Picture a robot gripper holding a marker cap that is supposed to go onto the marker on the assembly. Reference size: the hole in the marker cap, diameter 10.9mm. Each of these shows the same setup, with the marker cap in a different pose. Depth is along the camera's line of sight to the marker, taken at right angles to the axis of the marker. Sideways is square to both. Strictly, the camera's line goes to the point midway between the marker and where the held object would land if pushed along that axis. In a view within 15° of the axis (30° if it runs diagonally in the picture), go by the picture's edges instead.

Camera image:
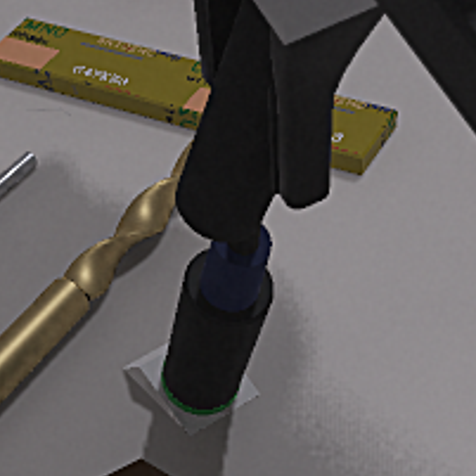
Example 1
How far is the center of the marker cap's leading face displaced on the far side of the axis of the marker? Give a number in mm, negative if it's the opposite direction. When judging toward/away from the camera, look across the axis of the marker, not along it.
-2.5
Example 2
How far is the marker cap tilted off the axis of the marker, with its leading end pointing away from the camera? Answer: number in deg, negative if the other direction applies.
-3
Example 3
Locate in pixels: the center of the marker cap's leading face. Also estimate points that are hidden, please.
(219, 205)
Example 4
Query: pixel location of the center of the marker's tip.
(252, 208)

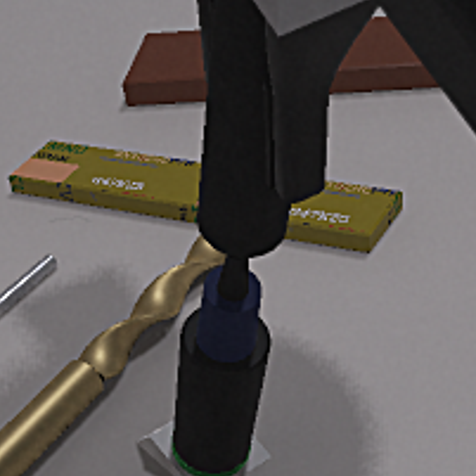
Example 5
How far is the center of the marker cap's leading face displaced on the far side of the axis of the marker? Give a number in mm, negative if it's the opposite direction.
0.0
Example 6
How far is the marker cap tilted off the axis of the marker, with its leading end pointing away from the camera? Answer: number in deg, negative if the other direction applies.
0
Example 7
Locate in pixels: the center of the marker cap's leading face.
(241, 223)
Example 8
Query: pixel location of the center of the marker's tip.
(237, 252)

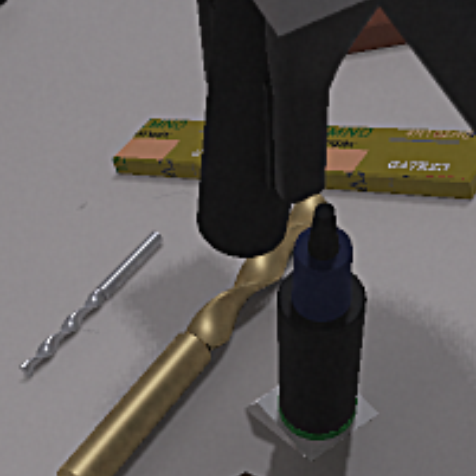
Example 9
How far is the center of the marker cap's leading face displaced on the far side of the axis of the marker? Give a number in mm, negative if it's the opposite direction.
-6.0
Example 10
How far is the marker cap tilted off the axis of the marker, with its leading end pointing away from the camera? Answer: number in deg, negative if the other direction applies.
-2
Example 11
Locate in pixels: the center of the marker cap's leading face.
(241, 223)
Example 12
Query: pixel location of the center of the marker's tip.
(324, 210)

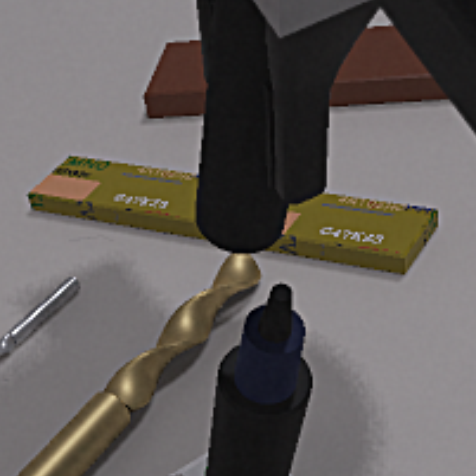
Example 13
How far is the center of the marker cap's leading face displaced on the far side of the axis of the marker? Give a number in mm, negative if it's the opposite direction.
+11.4
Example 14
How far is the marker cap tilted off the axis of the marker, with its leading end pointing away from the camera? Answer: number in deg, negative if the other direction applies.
+2
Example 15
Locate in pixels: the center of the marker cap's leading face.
(239, 218)
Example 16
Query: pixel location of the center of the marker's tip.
(281, 292)

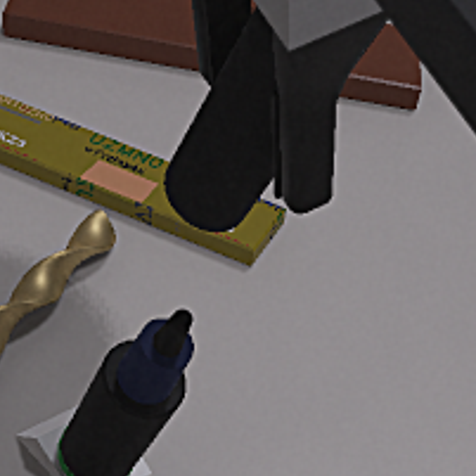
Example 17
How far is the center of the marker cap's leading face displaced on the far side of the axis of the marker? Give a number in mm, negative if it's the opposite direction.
+8.7
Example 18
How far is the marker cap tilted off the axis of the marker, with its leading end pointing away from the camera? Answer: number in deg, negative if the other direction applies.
+3
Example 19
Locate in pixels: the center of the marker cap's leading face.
(206, 192)
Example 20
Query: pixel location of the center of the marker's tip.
(183, 317)

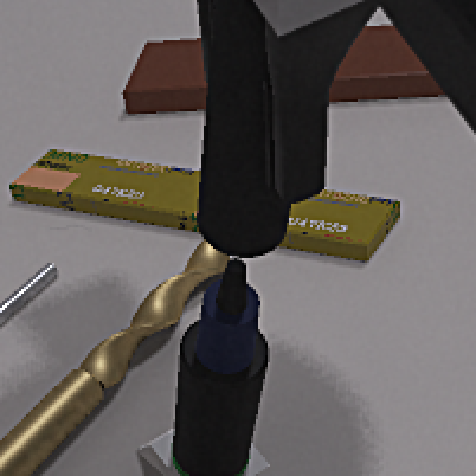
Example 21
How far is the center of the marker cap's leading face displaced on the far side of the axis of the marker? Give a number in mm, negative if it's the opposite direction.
+0.2
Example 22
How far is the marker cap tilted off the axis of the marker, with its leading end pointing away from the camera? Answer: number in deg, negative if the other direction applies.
0
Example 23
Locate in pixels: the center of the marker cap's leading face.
(241, 223)
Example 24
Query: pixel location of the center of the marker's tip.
(236, 266)

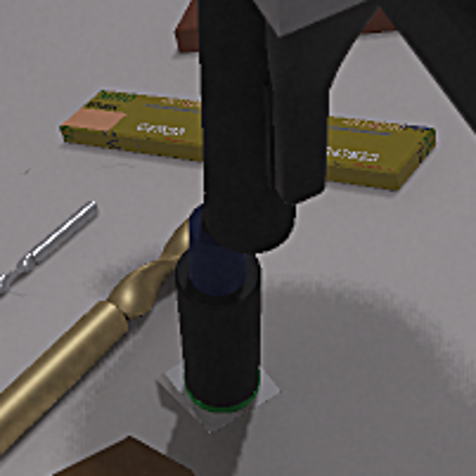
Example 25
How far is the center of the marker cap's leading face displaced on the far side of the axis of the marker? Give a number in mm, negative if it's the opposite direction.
-12.0
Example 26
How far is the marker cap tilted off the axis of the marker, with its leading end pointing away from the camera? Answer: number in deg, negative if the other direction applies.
+2
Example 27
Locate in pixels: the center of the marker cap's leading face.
(250, 217)
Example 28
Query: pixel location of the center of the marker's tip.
(214, 186)
